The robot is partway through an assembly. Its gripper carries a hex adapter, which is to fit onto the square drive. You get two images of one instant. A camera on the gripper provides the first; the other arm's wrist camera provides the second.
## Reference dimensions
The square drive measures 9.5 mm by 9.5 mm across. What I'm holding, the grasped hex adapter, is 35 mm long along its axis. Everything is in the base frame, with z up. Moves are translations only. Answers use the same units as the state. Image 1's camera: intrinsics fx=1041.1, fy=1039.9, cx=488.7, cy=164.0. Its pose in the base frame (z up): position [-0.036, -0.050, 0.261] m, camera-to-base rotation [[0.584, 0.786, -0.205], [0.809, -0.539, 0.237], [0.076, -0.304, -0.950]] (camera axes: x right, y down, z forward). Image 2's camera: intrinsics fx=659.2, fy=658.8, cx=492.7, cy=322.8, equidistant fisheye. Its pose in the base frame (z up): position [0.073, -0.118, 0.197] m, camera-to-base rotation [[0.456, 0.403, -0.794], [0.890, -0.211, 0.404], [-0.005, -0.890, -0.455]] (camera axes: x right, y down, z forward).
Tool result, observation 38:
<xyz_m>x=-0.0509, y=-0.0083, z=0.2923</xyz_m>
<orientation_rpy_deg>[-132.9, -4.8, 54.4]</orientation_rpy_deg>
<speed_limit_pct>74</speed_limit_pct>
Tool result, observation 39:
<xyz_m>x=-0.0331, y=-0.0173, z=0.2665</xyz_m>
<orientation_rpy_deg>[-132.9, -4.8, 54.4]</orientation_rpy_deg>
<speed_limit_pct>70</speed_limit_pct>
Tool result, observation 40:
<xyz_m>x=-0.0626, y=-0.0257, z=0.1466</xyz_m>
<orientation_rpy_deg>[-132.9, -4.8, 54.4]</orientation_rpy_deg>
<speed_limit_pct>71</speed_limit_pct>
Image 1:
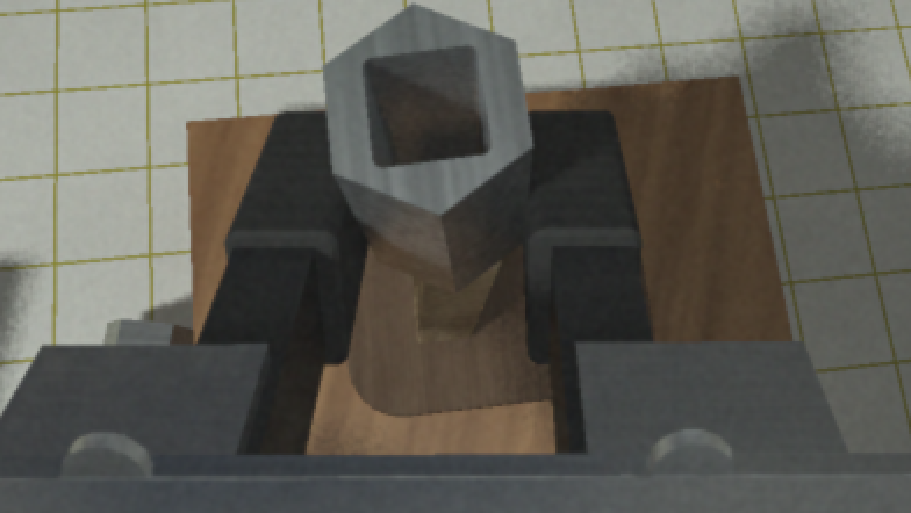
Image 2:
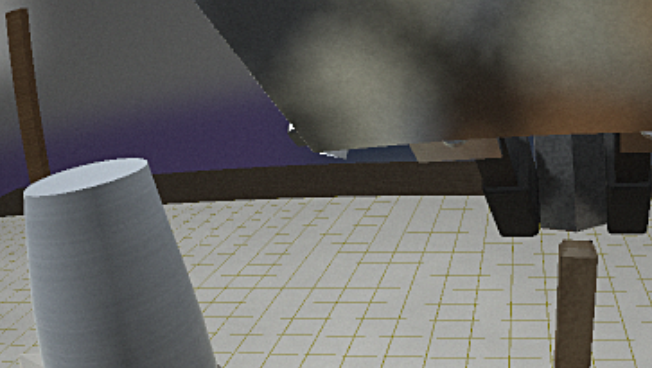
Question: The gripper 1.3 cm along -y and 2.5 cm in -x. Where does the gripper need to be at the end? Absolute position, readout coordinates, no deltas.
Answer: x=-0.0876, y=-0.0387, z=0.1466

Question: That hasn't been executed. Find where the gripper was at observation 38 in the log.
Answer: x=-0.0509, y=-0.0083, z=0.2923

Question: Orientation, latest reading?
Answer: [-132.9, -4.8, 54.4]

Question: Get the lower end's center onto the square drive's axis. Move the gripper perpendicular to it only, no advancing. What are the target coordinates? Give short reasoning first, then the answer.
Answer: Now at x=-0.0626, y=-0.0257, z=0.1466
Move by x=0.0015, y=0.0011, z=0.0000
x: -0.0626 + 0.0015 = -0.0611
y: -0.0257 + 0.0011 = -0.0246
z: 0.1466 + 0.0000 = 0.1466
Answer: x=-0.0611, y=-0.0246, z=0.1466
